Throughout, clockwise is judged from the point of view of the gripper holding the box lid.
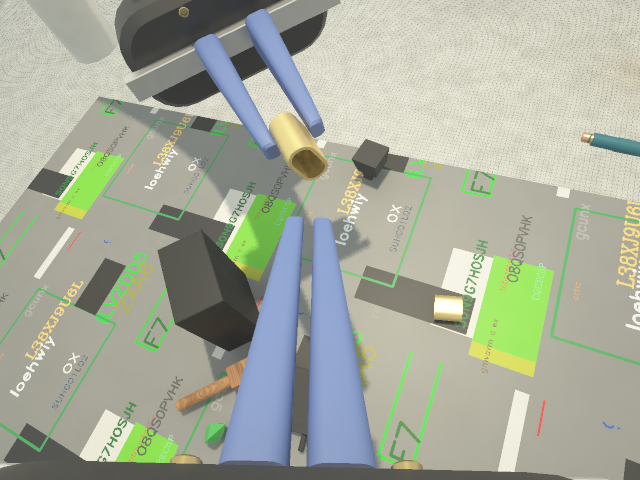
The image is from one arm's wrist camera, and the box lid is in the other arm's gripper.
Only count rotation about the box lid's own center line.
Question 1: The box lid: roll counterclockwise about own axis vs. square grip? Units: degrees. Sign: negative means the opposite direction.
-19
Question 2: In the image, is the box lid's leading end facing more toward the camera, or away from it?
toward
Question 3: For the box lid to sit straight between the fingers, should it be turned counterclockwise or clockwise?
counterclockwise
